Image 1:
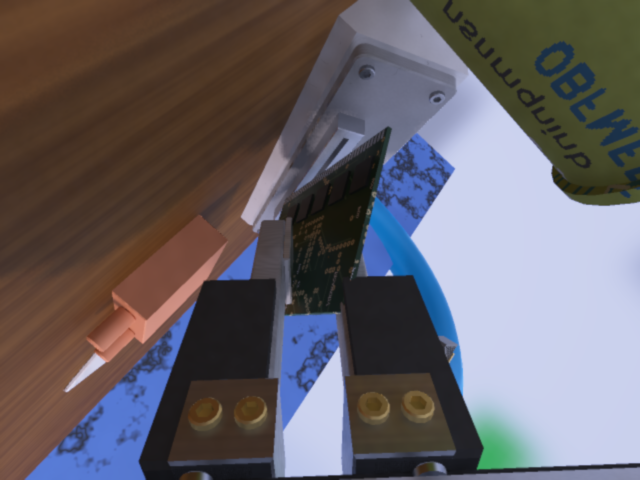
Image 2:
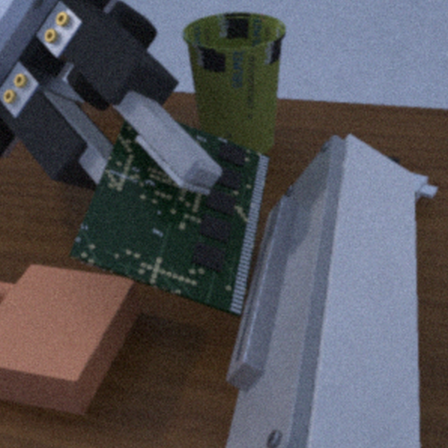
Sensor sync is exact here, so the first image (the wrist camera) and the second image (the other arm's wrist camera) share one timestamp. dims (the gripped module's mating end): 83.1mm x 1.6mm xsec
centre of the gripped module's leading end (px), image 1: (326, 171)
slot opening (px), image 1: (309, 187)
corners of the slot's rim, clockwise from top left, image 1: (342, 139), (347, 141), (286, 219), (282, 219)
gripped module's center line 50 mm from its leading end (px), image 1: (292, 289)
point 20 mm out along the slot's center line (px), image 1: (305, 227)
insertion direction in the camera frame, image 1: [0.07, -0.93, 0.36]
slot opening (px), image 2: (258, 275)
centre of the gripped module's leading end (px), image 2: (256, 229)
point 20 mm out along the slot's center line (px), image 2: (208, 246)
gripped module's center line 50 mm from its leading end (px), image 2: (128, 181)
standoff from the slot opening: 0.0049 m
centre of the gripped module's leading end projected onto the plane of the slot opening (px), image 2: (267, 235)
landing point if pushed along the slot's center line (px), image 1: (327, 160)
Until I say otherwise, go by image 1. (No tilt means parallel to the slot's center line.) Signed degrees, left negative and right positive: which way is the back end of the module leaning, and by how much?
-10.6°
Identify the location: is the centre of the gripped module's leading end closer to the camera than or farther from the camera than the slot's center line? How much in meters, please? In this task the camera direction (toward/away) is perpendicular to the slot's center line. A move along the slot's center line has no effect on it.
closer, 0.0239 m
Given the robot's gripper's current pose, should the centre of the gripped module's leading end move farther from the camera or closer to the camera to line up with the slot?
farther
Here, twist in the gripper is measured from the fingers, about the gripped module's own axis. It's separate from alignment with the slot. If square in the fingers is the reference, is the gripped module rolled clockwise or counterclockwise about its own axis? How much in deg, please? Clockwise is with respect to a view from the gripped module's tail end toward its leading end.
clockwise, 27.2°
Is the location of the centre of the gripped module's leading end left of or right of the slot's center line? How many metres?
right, 0.0069 m
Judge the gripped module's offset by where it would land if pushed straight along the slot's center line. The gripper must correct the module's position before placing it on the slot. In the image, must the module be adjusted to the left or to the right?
To the left
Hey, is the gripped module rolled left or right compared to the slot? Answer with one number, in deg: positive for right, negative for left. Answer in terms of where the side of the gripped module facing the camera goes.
7.9
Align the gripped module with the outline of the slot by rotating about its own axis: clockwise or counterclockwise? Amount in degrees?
counterclockwise, 7.9°
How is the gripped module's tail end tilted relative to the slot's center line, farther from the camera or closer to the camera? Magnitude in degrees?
farther, 2.2°
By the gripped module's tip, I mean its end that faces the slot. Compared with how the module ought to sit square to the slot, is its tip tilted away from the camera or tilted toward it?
Toward it
